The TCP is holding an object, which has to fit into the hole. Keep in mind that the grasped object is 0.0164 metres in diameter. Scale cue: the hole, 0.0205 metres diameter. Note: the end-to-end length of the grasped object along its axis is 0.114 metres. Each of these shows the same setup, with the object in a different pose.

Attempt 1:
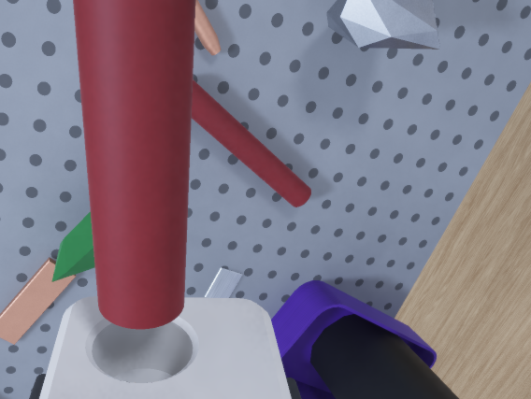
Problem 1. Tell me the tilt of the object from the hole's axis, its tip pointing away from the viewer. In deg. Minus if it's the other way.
0
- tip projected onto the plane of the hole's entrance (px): (142, 342)
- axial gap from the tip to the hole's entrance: 10 mm

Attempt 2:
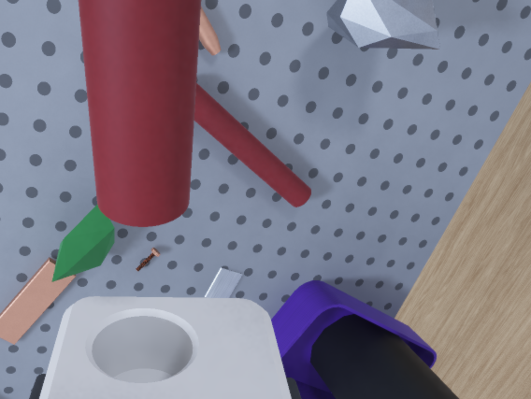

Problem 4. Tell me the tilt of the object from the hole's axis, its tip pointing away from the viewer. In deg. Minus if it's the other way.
10
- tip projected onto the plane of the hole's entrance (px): (145, 326)
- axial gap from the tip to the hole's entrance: 29 mm

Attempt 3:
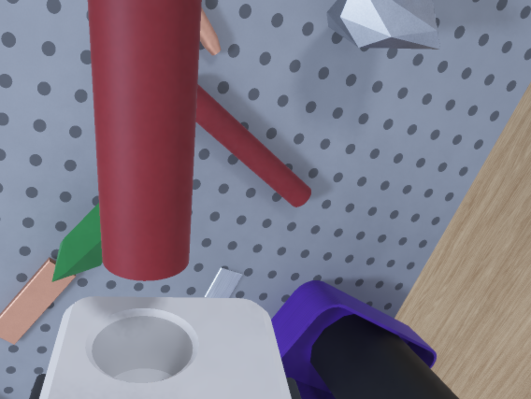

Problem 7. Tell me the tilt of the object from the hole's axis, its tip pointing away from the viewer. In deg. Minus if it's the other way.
-2
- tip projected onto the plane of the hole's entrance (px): (146, 329)
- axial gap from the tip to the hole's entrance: 17 mm

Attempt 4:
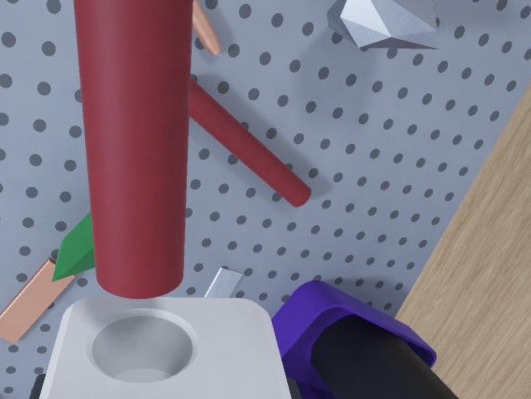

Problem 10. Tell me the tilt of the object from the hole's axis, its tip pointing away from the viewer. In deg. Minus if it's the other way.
0
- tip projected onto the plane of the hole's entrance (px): (141, 336)
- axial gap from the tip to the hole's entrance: 15 mm

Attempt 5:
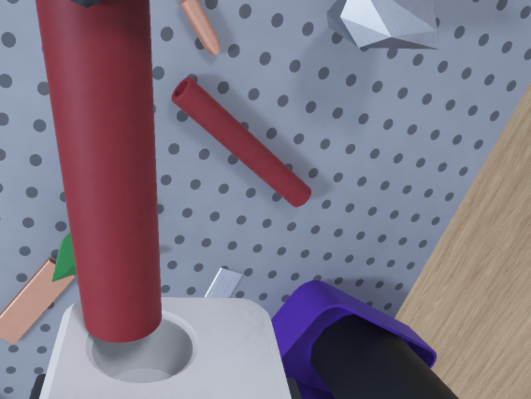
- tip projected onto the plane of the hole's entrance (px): (123, 323)
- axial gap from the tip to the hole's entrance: 2 mm
